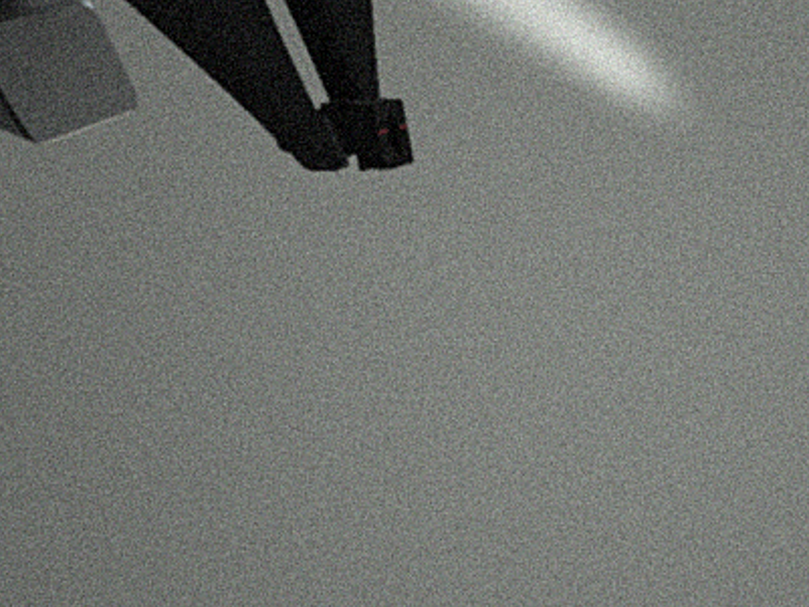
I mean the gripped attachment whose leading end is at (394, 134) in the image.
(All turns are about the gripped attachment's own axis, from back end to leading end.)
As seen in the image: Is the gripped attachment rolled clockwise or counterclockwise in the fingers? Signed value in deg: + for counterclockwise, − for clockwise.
-10.5

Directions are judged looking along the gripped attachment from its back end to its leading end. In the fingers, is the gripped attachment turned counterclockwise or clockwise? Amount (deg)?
counterclockwise, 10.5 deg
